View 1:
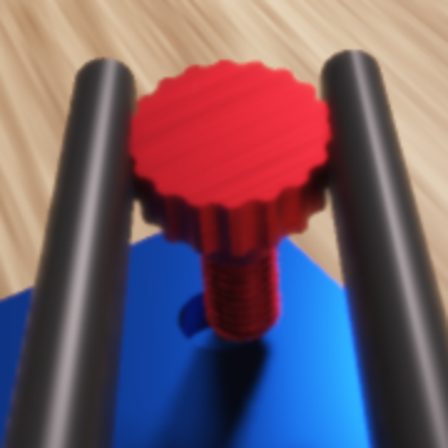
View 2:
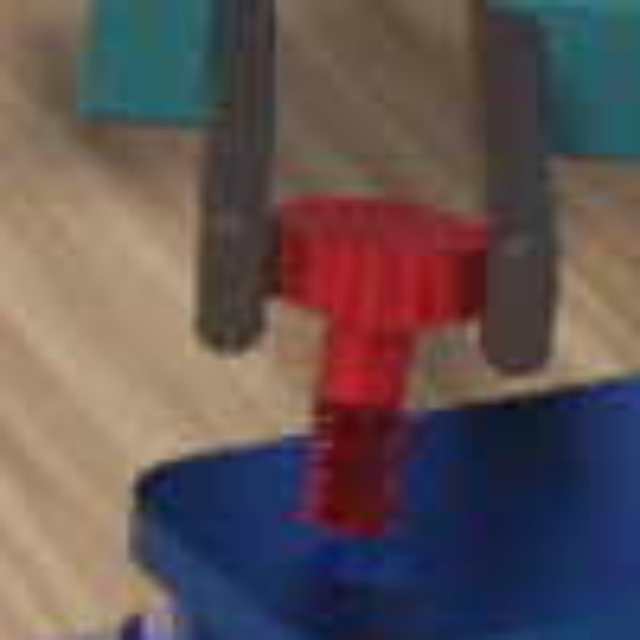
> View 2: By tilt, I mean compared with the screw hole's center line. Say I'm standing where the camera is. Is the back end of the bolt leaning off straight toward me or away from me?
Away

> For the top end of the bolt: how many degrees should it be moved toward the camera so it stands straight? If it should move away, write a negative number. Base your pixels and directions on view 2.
+10.0°

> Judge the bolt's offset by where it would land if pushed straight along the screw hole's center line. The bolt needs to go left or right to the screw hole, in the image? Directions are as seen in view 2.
Right

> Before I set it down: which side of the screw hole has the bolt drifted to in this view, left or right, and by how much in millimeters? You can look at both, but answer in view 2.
Left, 2 millimeters

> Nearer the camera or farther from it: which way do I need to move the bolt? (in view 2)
Nearer the camera.

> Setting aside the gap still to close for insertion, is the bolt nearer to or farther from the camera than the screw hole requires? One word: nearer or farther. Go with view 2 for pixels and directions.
farther
